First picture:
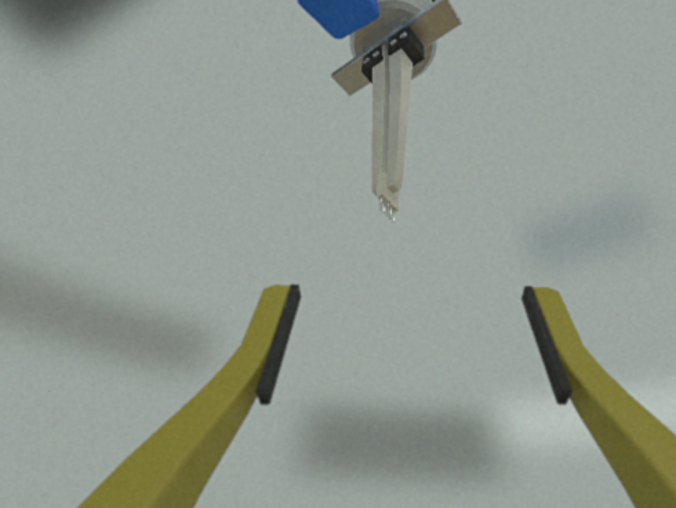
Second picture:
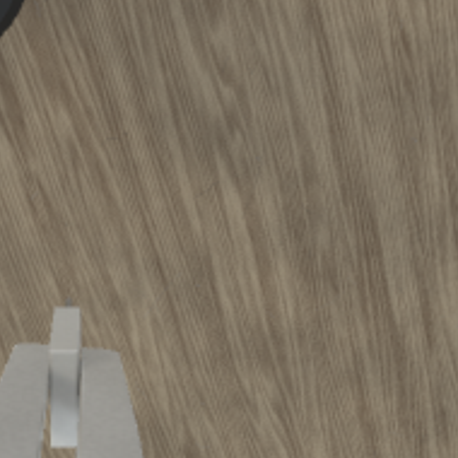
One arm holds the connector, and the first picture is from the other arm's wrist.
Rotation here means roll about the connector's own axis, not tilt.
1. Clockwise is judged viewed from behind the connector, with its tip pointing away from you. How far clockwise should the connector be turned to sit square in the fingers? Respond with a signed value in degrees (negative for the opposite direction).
5
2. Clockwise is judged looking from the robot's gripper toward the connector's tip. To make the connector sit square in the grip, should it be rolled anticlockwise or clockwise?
clockwise
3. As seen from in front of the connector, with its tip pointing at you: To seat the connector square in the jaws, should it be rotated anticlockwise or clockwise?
anticlockwise
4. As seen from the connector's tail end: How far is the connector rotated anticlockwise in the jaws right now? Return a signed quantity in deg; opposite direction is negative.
5
